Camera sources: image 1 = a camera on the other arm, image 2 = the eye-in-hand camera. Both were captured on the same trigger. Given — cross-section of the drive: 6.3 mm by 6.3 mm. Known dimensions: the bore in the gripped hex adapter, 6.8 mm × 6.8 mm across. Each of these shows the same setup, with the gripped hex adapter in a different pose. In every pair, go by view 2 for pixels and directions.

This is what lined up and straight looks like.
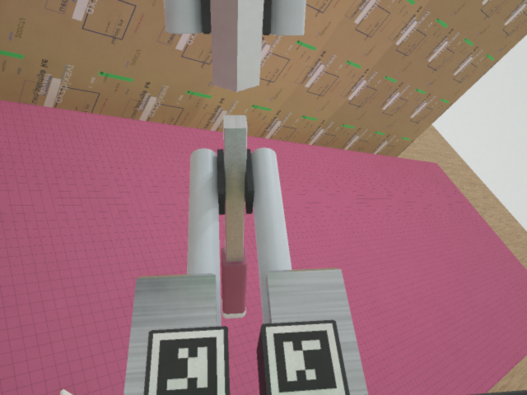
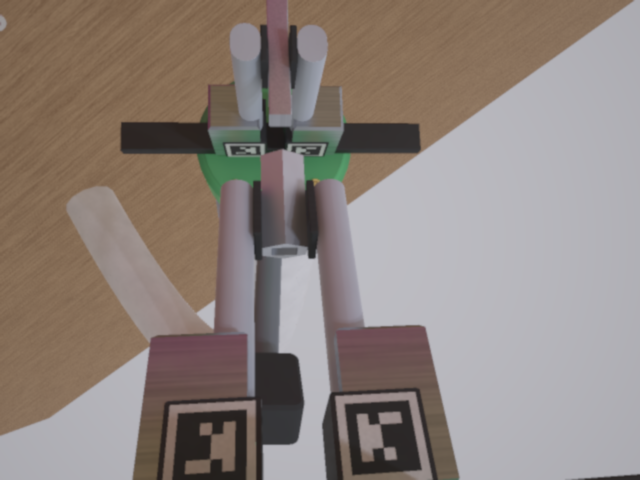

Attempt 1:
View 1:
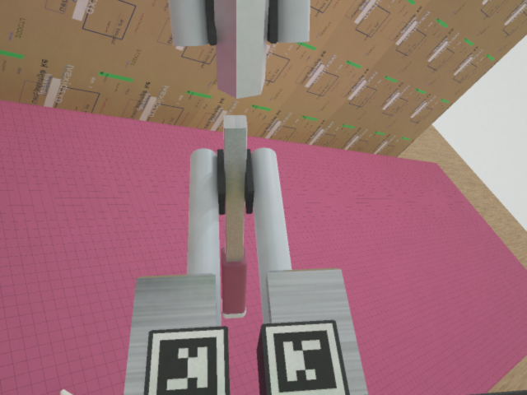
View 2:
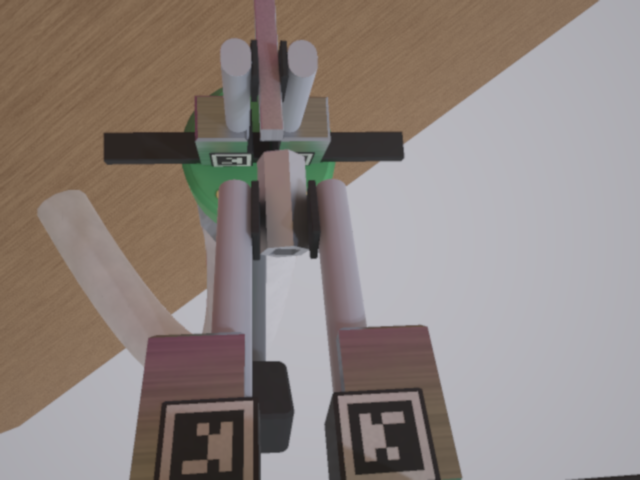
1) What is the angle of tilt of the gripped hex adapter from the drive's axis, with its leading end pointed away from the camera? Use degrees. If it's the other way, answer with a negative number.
-4
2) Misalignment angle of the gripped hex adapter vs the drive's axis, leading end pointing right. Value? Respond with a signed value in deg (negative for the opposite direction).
1
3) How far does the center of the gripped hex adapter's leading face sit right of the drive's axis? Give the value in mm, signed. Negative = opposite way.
2.0
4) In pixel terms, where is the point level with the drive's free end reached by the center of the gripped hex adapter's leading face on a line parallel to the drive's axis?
(278, 129)
